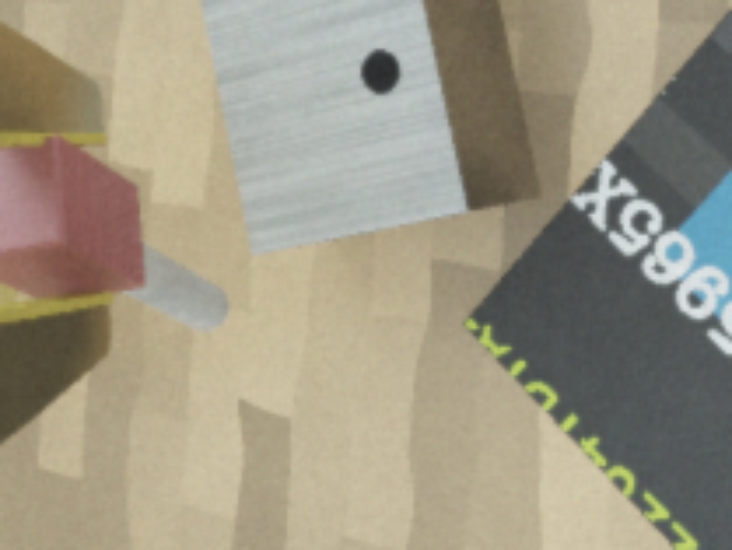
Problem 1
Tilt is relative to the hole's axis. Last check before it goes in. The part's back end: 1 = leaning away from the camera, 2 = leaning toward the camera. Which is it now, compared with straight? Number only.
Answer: 2
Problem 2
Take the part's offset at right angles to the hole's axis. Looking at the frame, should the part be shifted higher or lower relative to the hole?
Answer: Higher
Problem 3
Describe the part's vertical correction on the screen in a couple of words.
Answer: Move it up
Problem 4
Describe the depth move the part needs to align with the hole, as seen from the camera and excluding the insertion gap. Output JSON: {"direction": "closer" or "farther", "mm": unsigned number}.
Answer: {"direction": "closer", "mm": 10}
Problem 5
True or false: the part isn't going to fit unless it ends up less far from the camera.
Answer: True
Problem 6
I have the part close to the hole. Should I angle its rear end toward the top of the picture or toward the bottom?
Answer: Bottom
